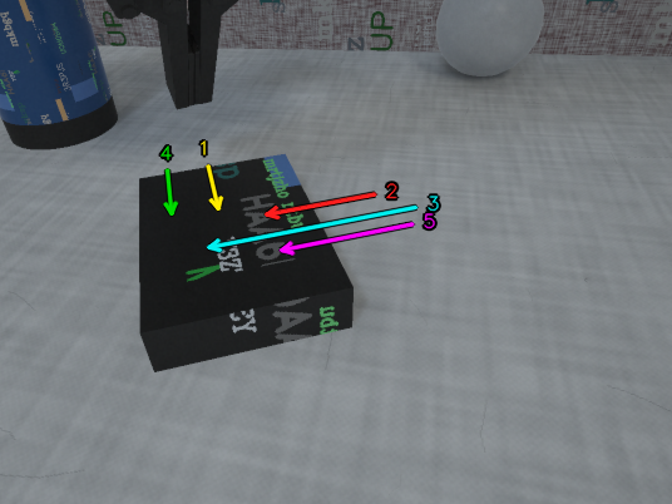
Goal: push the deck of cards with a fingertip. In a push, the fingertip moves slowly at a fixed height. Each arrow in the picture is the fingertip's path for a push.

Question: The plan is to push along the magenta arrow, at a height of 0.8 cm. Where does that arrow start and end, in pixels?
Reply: From [412, 224] to [281, 250]

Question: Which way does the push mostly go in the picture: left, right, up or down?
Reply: left

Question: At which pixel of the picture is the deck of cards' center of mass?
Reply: [231, 243]

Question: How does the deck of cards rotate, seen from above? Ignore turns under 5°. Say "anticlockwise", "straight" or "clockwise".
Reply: clockwise
